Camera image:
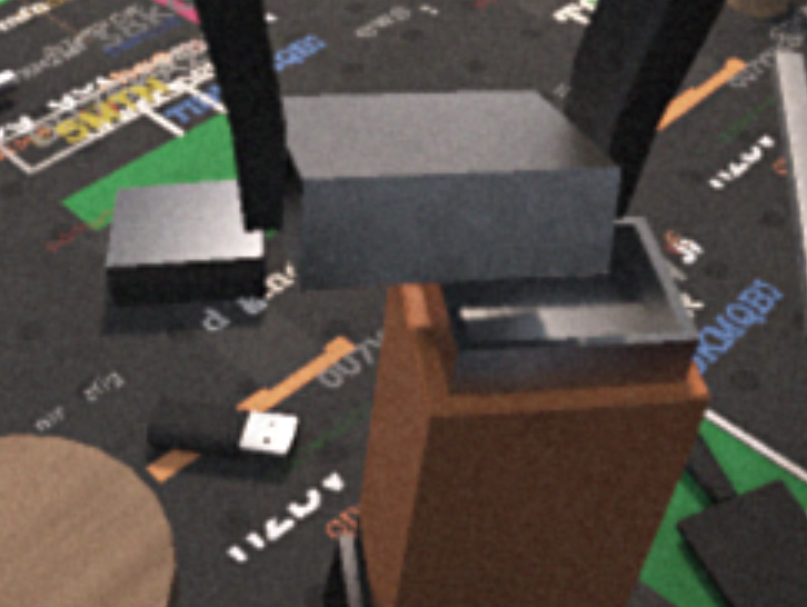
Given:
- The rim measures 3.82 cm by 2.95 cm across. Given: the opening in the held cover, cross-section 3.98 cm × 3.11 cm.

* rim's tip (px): (558, 278)
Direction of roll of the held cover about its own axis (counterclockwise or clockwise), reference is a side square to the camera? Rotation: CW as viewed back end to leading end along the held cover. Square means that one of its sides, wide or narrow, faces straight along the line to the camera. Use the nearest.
counterclockwise
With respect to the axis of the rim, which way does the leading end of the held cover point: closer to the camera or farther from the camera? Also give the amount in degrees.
closer, 15°
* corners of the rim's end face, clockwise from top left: (422, 222), (643, 216), (700, 338), (457, 351)
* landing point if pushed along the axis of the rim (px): (418, 282)
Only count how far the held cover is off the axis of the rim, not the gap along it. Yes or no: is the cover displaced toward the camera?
Yes
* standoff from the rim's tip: 9.9 mm
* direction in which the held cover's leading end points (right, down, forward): [-0.02, 0.92, 0.39]
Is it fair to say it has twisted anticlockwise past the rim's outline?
Yes
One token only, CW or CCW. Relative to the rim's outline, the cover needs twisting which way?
CW
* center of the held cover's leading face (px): (426, 232)
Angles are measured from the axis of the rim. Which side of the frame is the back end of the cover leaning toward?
Left
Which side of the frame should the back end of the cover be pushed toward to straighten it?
Right
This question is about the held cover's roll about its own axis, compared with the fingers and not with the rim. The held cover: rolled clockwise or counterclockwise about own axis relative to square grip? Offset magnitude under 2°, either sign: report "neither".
counterclockwise
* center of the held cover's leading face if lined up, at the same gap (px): (570, 229)
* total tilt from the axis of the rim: 16°
